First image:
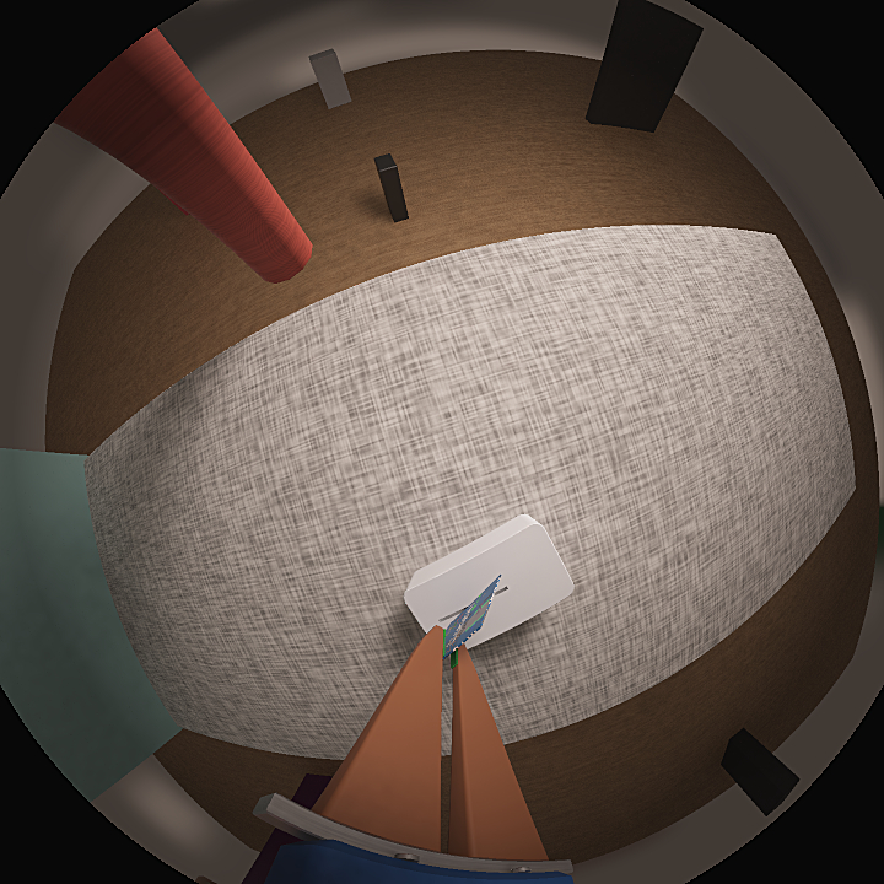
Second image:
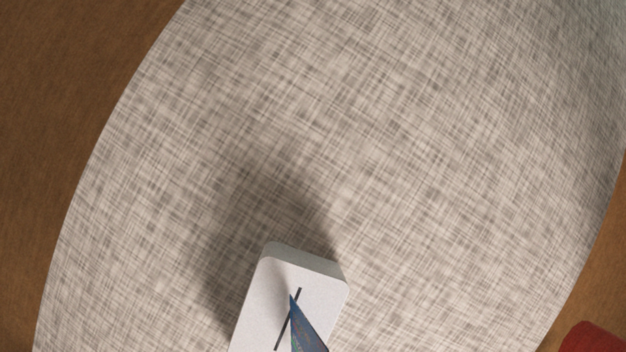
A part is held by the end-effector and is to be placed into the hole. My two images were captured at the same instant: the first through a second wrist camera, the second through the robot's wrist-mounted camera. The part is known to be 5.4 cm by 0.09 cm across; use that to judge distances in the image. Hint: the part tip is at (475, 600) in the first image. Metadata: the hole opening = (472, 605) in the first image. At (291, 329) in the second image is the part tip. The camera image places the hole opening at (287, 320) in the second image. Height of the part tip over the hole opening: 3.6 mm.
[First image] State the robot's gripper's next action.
Swing the part's tail end 12° to the right and 5° away from the viewer, pivoting on its leading end. Roll it 20° clockwise, as seen from its tail end. Shift the part 2 mm to the left and 6 mm away from the viewer. Then slide it straight in.
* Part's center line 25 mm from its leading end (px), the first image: (467, 613)
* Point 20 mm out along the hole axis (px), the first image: (473, 617)
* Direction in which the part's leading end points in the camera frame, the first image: [0.28, 0.14, 0.95]
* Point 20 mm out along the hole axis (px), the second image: (286, 334)
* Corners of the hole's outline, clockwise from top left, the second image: (298, 286), (302, 287), (276, 351), (273, 350)
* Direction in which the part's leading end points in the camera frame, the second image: [-0.26, 0.07, 0.96]
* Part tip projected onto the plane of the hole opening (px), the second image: (291, 327)
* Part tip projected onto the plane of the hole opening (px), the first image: (474, 598)
